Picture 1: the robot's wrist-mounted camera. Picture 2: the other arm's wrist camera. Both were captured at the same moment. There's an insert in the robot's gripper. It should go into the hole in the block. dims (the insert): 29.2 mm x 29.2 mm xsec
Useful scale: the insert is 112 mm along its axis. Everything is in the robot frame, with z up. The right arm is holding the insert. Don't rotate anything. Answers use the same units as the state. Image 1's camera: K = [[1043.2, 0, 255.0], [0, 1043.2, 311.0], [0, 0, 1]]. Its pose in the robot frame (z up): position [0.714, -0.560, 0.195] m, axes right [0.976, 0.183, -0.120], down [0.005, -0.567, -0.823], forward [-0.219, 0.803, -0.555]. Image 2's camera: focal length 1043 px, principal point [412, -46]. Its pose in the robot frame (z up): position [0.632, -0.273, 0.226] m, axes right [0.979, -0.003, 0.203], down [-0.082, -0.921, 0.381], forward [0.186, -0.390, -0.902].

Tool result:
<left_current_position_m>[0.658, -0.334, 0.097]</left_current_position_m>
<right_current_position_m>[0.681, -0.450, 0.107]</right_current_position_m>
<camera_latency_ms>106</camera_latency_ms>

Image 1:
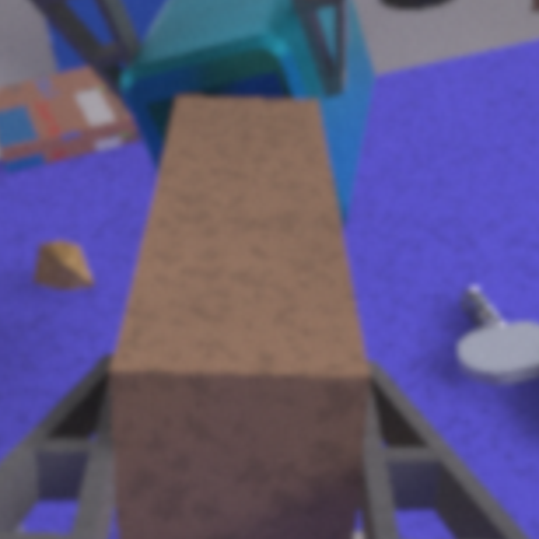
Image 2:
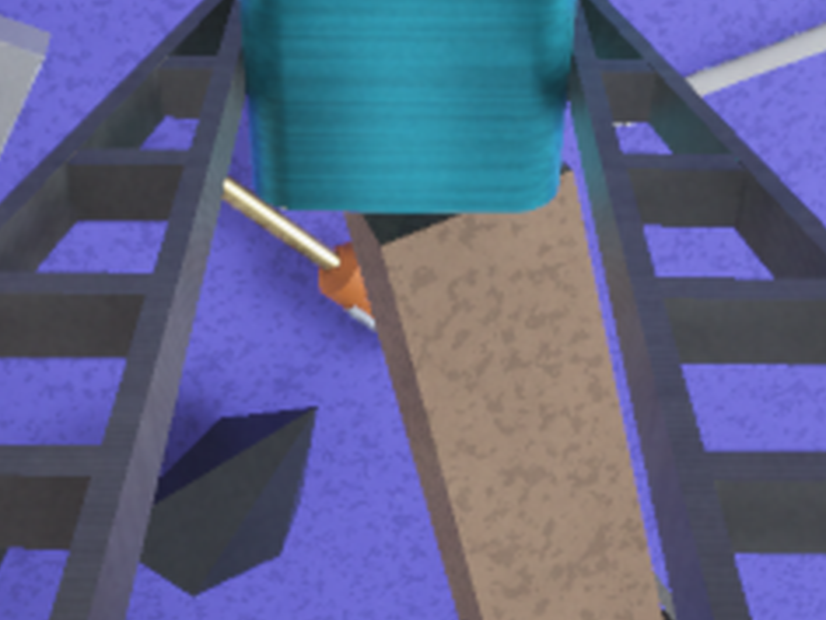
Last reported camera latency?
106 ms
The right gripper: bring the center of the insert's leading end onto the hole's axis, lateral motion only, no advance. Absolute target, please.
[0.676, -0.450, 0.106]
